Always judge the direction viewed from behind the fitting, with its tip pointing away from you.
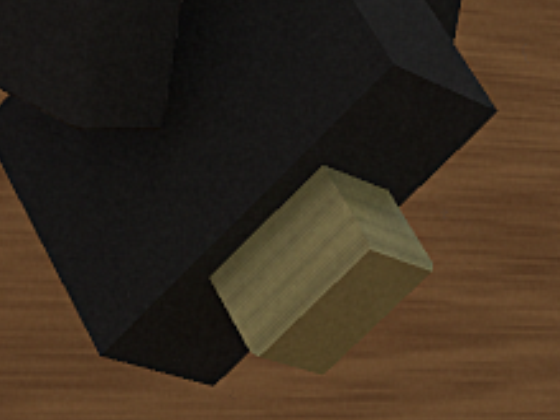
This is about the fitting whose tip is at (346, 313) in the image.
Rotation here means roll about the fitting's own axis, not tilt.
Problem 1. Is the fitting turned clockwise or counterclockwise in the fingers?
Counterclockwise
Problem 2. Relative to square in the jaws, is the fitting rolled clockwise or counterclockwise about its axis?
Counterclockwise
